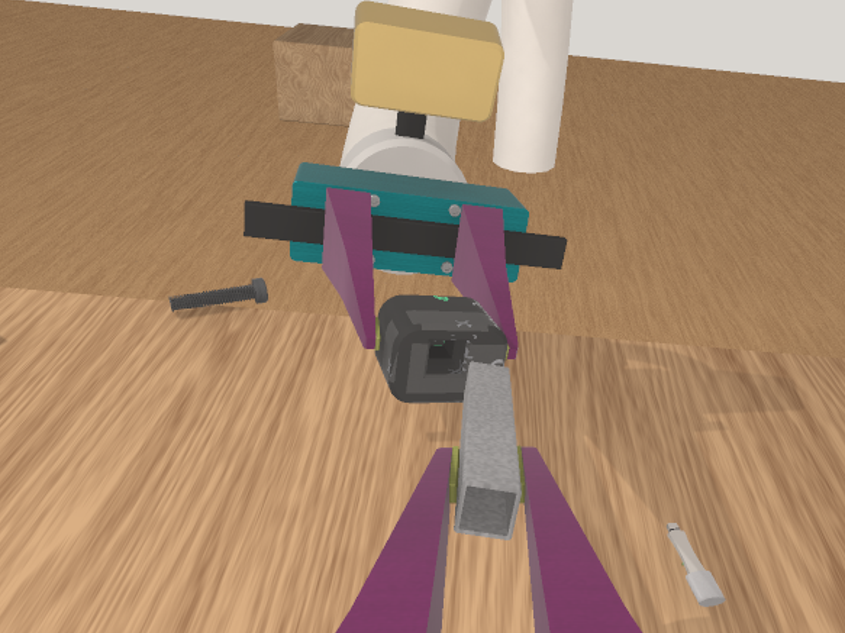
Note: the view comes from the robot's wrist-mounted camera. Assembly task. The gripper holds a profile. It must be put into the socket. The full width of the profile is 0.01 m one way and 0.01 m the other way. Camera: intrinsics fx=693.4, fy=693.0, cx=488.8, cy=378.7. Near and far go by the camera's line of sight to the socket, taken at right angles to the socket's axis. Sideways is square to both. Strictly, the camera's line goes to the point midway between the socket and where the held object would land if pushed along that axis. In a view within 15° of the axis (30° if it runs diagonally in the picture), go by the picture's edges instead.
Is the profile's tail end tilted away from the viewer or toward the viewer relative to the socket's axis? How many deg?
Toward, 16°

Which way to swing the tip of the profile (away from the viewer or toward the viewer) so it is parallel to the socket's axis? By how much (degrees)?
Toward, 16°

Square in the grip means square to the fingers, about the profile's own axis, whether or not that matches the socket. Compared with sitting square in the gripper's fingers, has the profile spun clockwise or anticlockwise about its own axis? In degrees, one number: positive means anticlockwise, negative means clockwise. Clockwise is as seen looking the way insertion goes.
-10

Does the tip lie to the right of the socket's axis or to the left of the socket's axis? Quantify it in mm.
Right, 5.2 mm

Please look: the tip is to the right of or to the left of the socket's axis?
Right

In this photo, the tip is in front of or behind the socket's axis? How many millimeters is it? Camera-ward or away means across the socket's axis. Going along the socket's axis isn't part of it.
In front, 0.4 mm

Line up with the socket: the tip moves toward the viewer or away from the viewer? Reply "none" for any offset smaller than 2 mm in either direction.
none

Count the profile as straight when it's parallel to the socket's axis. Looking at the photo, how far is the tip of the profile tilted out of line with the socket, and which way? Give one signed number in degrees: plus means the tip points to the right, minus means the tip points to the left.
12°
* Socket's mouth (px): (447, 358)
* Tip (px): (486, 383)
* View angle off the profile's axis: 21°
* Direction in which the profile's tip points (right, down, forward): [-0.01, -0.35, 0.94]
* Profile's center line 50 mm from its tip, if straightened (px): (568, 505)
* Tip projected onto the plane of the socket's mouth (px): (462, 347)
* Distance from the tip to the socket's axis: 5.2 mm
